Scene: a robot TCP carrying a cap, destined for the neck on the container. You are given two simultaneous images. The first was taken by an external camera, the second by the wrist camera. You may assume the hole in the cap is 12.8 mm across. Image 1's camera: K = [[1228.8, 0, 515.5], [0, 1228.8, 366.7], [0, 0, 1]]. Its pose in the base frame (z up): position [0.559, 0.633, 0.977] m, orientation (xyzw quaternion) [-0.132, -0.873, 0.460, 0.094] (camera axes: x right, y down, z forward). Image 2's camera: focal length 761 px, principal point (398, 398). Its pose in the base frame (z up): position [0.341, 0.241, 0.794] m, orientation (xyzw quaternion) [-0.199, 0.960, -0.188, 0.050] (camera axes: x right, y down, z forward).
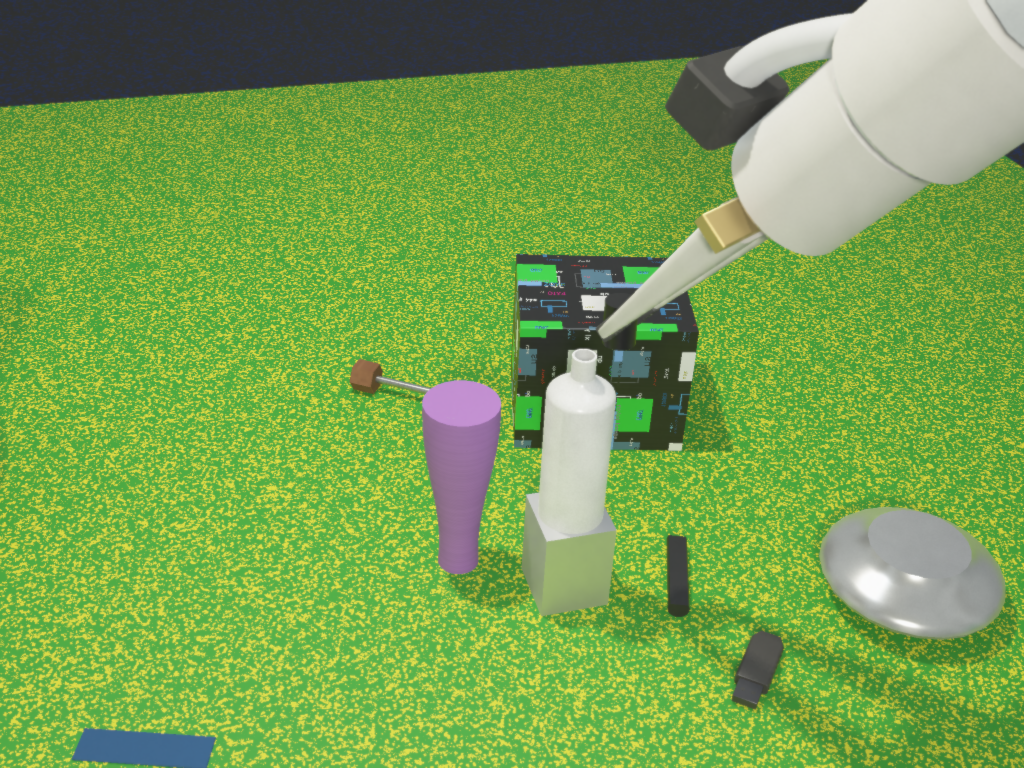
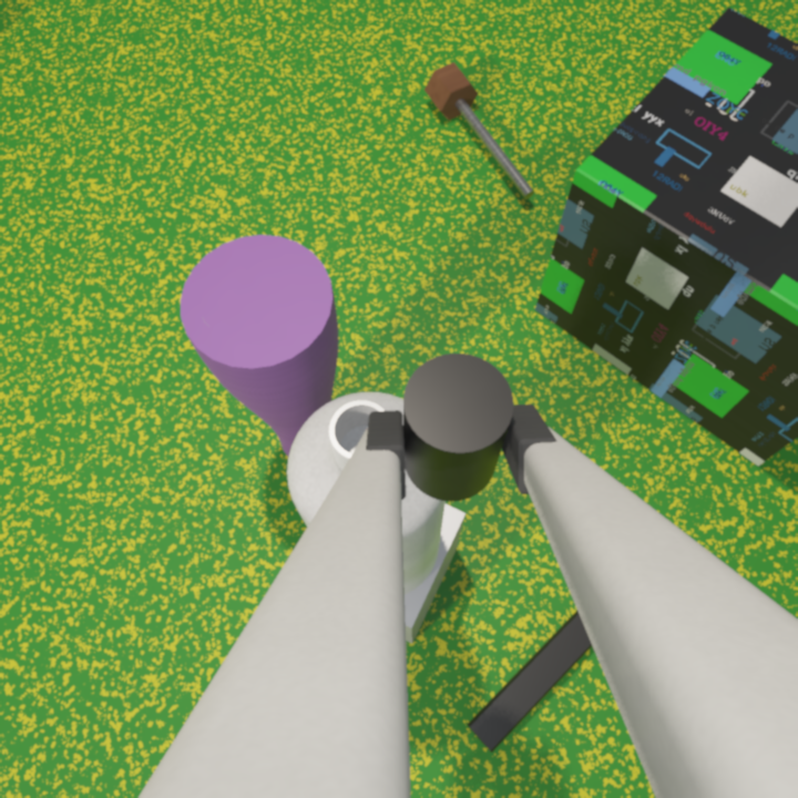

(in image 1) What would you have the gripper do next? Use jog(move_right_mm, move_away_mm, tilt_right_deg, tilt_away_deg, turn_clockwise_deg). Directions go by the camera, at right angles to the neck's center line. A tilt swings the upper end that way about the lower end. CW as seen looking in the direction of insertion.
jog(-15.0, -7.0, 2, -3, 0)
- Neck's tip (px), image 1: (584, 355)
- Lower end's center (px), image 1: (618, 342)
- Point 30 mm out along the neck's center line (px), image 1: (589, 299)
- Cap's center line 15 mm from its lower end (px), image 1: (620, 314)
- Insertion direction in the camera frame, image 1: [-0.04, 0.83, 0.56]
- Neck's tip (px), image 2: (360, 429)
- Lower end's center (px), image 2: (449, 457)
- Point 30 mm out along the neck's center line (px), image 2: (346, 354)
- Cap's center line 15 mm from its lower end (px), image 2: (455, 421)
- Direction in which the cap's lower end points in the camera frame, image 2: [0.00, 0.43, 0.90]
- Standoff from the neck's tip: 4 mm
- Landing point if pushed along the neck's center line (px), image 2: (448, 465)
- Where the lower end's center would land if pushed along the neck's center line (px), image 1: (618, 350)
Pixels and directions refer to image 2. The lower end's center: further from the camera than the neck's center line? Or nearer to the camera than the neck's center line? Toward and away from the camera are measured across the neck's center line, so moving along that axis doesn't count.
Nearer
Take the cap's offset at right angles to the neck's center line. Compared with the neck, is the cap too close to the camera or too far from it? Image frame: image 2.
Too close
